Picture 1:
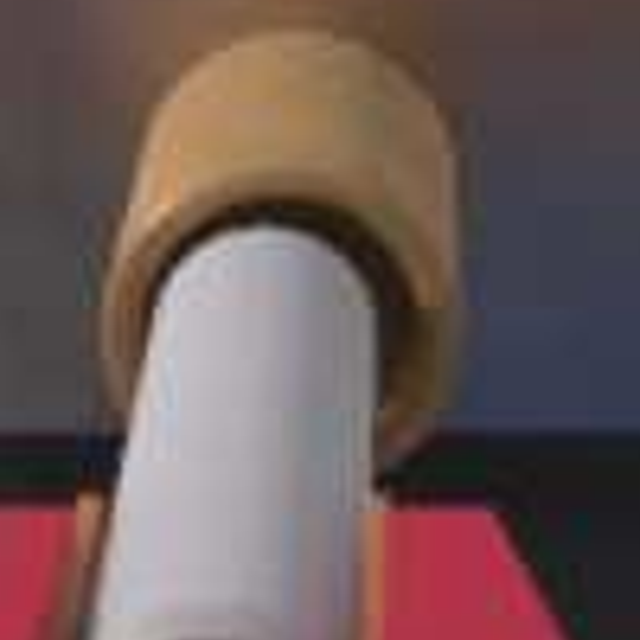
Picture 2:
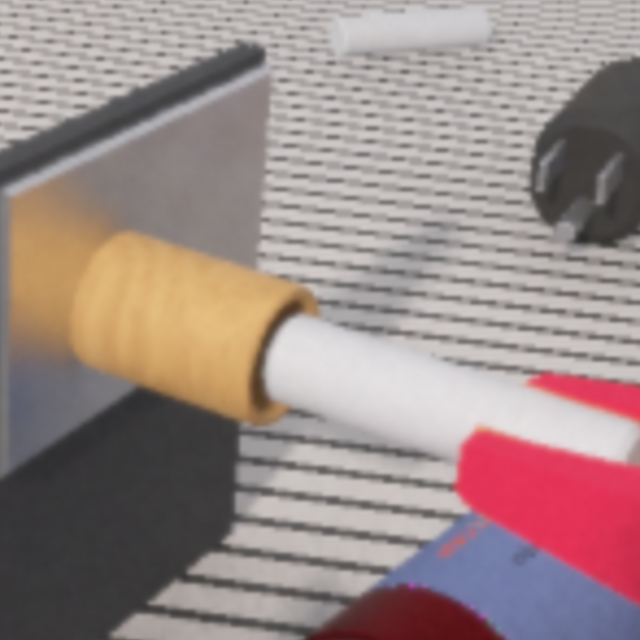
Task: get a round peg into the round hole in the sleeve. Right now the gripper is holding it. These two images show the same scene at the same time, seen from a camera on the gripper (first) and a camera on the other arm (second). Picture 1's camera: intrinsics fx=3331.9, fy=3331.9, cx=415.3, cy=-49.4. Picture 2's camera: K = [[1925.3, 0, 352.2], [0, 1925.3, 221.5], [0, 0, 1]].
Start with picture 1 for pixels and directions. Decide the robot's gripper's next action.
It's lined up and straight, so slide it straight in.
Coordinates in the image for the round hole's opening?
[280, 336]
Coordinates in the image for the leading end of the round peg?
[266, 326]
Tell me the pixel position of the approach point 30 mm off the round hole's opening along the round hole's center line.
[252, 585]
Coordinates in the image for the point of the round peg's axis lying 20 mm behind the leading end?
[246, 480]
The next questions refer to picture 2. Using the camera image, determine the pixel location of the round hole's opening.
[285, 357]
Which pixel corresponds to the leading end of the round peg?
[283, 355]
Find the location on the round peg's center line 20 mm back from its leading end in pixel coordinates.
[428, 404]
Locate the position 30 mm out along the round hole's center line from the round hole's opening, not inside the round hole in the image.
[505, 432]
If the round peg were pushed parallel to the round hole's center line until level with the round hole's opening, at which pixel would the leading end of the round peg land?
[282, 355]
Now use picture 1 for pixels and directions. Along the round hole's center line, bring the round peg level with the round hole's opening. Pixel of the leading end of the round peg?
[266, 325]
